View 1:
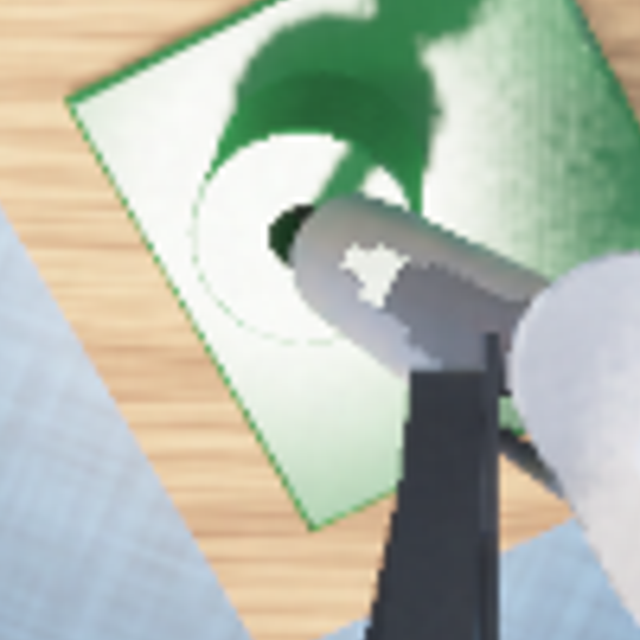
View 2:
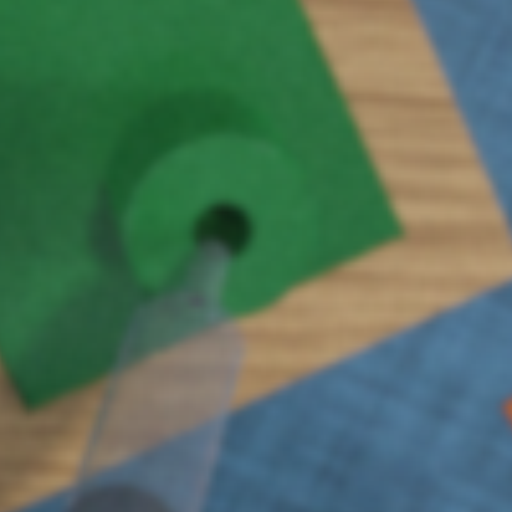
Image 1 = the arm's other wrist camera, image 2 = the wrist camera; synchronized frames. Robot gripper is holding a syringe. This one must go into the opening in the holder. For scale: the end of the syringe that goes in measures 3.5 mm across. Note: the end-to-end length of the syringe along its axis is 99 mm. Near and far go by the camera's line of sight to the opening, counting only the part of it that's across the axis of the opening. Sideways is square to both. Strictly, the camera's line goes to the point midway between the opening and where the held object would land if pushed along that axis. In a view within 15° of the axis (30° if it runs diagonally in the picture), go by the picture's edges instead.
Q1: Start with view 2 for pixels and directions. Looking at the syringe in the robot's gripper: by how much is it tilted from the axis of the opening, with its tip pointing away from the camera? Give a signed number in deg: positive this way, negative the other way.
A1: -4
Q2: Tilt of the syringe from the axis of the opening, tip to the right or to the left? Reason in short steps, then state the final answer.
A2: Tip at x=213, y=254
30 mm back along its center line: x=153, y=445
If it were straight, that would be at x=266, y=383
The difference has a component of 129.2 px to the left
At about 12.77 px/mm, that's 129.2 / 12.77 = 10.1 mm
Its back end leans asin(10.1 / 30) = 20° that way, so its tip points to the right
Answer: right
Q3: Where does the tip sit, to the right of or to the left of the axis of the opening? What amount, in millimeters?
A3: left, 1.6 mm
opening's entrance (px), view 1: x=303, y=238
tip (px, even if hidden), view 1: x=316, y=235
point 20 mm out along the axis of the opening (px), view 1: x=280, y=332
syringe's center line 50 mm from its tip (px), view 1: x=486, y=339
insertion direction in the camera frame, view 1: [0.00, -0.22, 0.98]
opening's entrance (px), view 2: x=222, y=231
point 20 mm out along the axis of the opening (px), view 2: x=257, y=310
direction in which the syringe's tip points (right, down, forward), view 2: [0.28, -0.54, 0.80]
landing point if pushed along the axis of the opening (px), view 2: x=208, y=244
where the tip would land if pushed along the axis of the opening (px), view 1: x=318, y=224
